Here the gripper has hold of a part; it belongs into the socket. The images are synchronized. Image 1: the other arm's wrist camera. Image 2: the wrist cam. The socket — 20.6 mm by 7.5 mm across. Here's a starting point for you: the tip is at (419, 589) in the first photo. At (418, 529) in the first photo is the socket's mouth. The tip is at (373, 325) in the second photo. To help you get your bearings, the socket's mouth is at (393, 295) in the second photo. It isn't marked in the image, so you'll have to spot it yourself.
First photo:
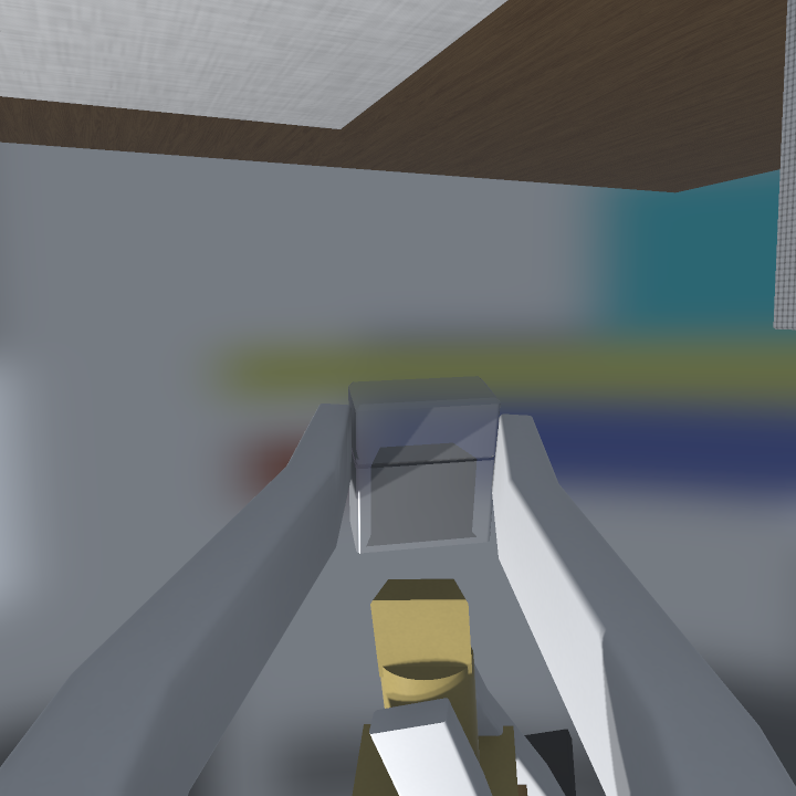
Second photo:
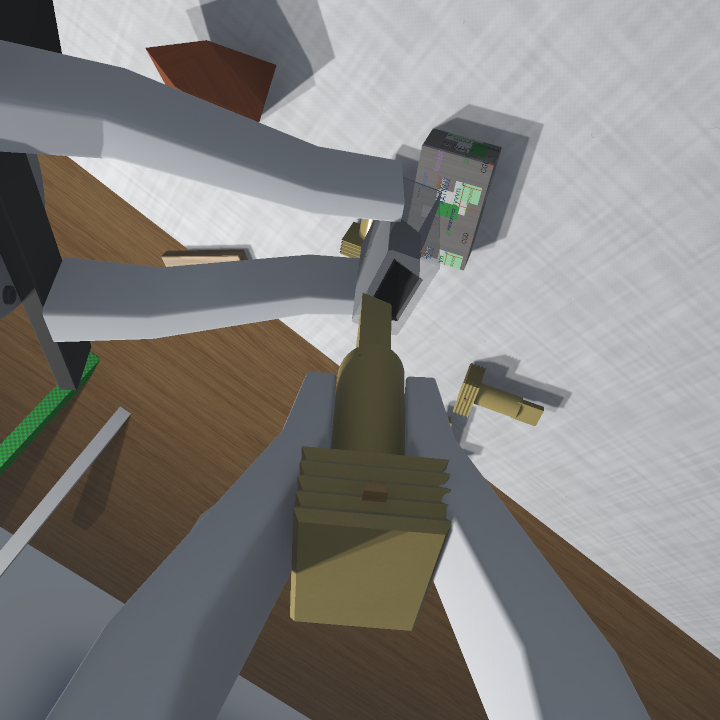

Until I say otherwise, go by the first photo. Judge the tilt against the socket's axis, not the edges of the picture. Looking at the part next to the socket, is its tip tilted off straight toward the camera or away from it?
Its tip is tilted off toward the camera.

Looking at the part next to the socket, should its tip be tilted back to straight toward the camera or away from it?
Its tip should be tilted back away from the camera.

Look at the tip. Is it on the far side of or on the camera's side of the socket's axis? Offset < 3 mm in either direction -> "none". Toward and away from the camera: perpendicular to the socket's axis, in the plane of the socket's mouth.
camera's side

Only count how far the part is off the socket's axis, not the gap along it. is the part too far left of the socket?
no

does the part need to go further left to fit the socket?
yes

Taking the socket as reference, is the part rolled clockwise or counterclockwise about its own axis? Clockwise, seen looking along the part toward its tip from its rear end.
counterclockwise

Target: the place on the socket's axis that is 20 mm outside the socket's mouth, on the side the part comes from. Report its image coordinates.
(415, 608)

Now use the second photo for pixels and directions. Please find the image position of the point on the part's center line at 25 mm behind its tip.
(369, 404)

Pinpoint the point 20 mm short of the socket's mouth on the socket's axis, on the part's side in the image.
(388, 356)

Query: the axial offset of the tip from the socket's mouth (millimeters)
11.6

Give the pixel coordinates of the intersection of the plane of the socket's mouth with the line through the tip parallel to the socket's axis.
(376, 291)

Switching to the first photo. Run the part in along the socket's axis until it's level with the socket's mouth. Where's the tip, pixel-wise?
(421, 541)

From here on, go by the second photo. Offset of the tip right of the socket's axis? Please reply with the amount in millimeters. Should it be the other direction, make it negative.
-4.3

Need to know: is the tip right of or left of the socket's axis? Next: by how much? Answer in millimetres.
4.3 mm left
